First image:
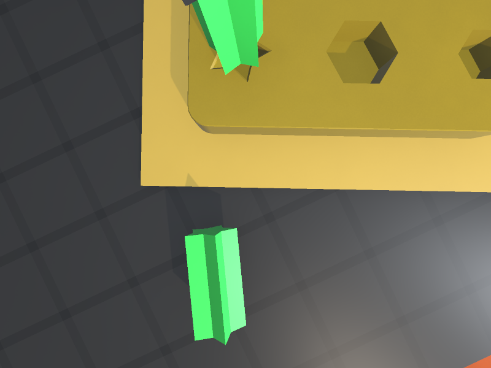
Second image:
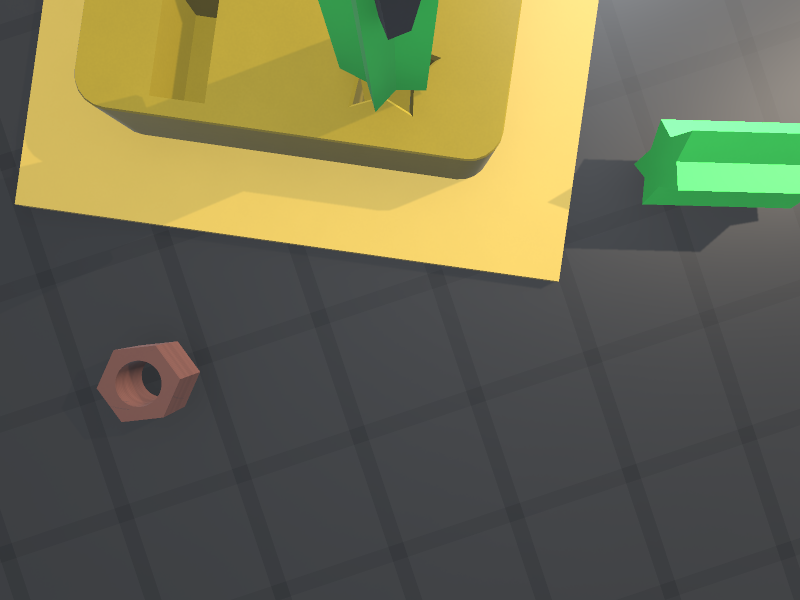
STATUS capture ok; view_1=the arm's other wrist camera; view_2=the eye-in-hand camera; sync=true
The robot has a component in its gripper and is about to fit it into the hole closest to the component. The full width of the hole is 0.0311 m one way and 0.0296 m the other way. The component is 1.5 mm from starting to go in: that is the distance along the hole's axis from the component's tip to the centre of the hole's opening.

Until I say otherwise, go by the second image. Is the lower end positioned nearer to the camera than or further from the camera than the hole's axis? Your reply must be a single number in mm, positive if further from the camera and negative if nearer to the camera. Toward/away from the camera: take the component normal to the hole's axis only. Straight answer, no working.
0
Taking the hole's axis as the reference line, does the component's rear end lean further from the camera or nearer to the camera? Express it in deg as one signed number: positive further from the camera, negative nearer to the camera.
-5
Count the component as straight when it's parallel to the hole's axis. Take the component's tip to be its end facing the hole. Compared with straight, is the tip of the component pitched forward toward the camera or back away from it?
The tip is pitched back away from the camera.
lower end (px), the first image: (237, 48)
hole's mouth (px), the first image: (237, 49)
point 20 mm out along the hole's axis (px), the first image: (236, 23)
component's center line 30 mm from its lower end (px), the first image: (228, 3)
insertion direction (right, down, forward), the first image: [0.00, 0.00, 1.00]
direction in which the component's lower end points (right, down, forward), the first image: [0.09, 0.00, 1.00]
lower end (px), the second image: (386, 64)
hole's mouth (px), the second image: (386, 67)
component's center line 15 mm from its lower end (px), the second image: (384, 36)
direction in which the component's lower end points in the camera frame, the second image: [0.01, -0.09, 1.00]
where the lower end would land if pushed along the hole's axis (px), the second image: (386, 67)
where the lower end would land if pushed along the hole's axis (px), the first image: (237, 49)
